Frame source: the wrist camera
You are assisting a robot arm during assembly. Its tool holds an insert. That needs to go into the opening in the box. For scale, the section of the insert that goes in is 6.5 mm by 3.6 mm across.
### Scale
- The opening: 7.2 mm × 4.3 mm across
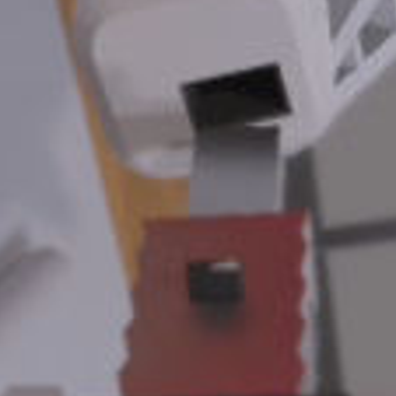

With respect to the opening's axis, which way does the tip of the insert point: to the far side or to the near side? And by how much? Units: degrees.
near side, 1 deg
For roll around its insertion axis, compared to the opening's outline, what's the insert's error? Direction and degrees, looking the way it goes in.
Clockwise 9°
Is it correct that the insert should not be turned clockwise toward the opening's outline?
Yes
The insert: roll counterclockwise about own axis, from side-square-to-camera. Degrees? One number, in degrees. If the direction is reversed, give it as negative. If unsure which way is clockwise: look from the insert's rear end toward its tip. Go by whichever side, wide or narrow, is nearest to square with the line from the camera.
10
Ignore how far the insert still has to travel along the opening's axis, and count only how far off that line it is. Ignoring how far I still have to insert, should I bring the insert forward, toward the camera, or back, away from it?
I should bring it forward.
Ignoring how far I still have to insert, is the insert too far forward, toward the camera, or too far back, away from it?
It's too far back.
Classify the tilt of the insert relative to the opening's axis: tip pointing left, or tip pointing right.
right
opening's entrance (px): [236, 99]
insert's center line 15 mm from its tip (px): [230, 267]
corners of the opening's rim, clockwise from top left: [183, 87], [274, 66], [287, 112], [198, 132]
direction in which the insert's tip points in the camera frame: [0.09, -0.62, 0.78]
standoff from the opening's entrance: 0.27 cm
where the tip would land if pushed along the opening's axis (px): [239, 126]
